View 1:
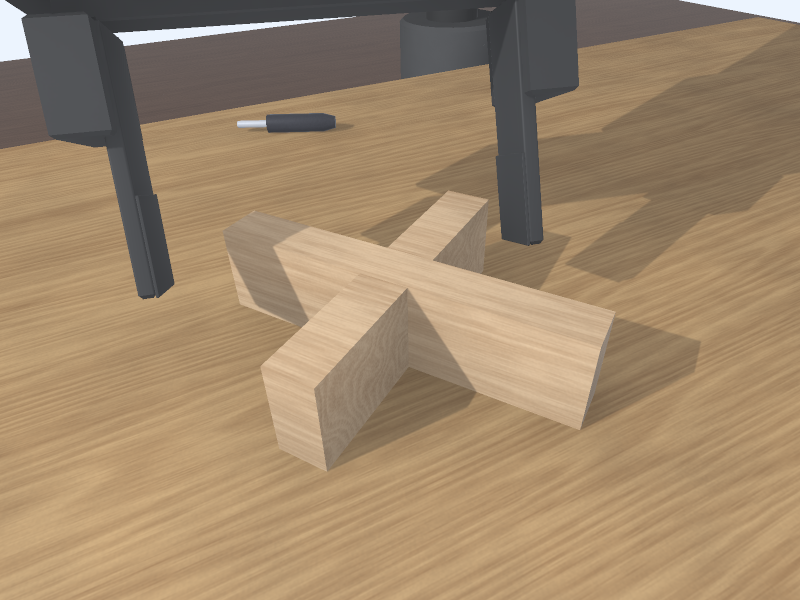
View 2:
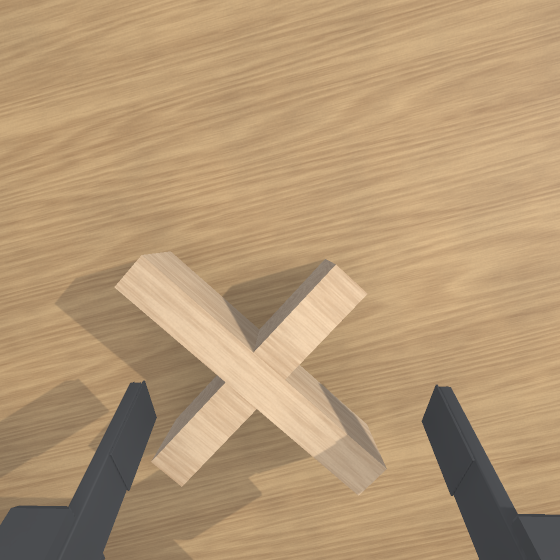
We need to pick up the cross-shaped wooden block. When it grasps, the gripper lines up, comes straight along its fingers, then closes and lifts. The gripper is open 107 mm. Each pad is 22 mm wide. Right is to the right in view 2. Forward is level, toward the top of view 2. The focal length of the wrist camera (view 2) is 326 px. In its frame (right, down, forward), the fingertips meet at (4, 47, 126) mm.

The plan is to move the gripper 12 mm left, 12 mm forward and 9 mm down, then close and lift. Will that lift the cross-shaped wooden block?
Yes.

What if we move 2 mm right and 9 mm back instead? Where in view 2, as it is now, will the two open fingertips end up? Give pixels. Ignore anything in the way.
(158, 421) and (433, 425)
